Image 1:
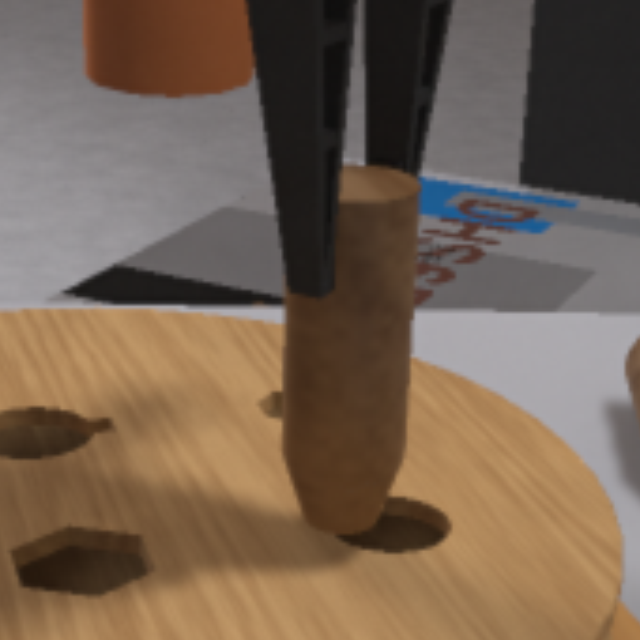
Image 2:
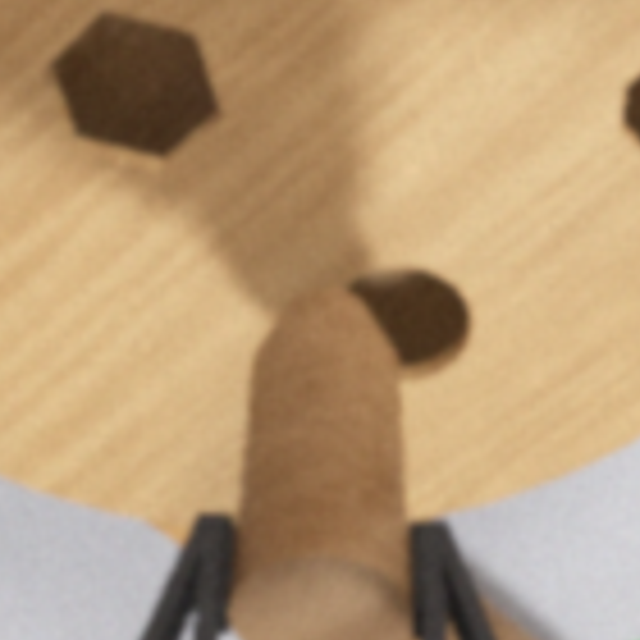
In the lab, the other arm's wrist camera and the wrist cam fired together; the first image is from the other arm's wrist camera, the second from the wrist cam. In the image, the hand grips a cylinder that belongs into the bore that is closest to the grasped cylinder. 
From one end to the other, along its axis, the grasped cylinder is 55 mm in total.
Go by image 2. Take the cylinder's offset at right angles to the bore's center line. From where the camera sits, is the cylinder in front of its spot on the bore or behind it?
in front
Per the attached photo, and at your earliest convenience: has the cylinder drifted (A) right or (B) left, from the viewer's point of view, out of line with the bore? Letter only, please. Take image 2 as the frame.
B
